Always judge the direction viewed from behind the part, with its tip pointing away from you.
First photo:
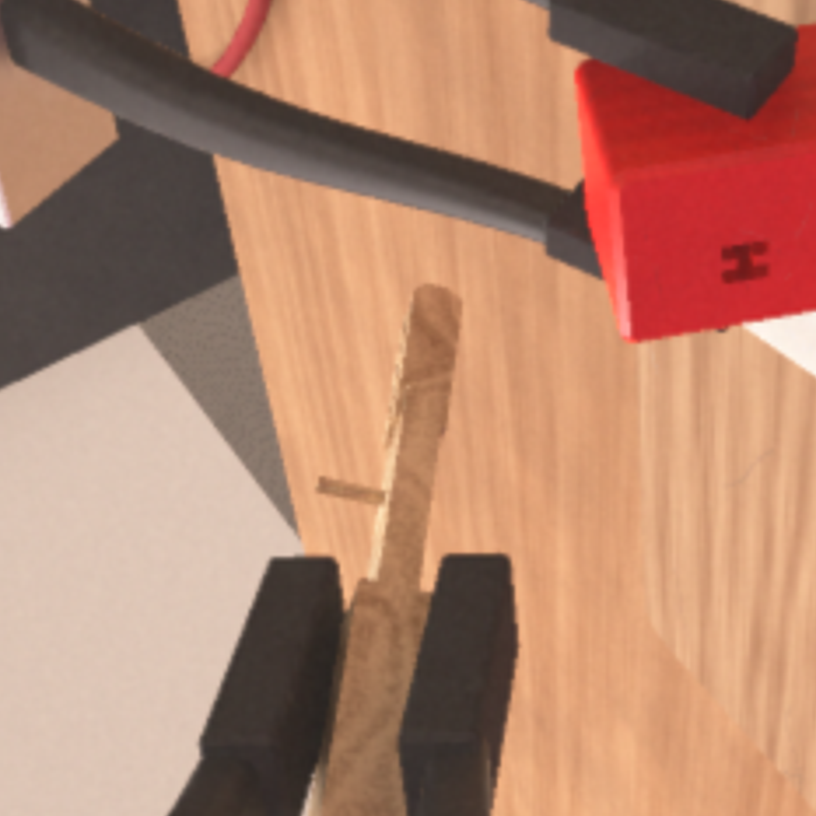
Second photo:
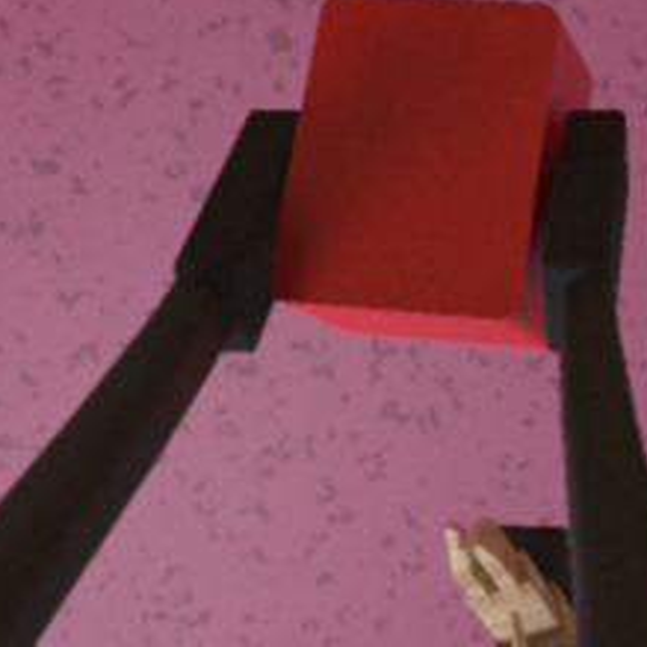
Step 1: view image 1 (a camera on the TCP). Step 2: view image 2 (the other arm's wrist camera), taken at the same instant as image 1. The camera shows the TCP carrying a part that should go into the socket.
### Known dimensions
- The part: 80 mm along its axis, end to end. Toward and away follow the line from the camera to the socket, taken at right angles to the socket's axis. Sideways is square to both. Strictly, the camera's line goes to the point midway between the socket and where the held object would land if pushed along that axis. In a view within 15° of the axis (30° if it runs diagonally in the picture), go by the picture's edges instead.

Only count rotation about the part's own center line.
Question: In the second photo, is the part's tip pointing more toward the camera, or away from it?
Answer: Toward
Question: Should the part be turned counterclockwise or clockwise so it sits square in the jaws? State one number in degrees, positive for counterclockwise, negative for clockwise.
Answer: 21
